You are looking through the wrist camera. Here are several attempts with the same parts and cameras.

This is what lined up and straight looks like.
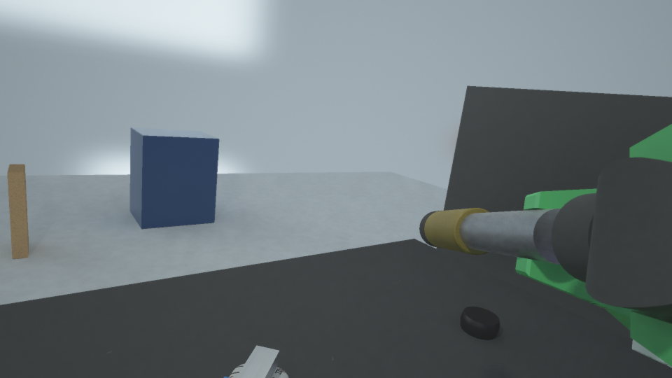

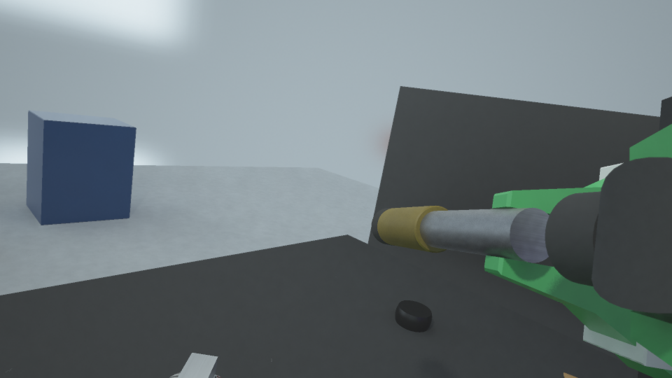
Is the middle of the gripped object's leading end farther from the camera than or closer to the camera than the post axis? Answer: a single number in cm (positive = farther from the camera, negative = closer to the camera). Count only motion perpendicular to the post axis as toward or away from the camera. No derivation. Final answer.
+0.04

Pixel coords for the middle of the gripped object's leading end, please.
(582, 237)

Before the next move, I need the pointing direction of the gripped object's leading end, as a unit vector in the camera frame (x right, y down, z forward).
[-0.23, 0.07, 0.97]

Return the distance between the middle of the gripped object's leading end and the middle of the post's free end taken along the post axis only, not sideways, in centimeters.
1.65 cm
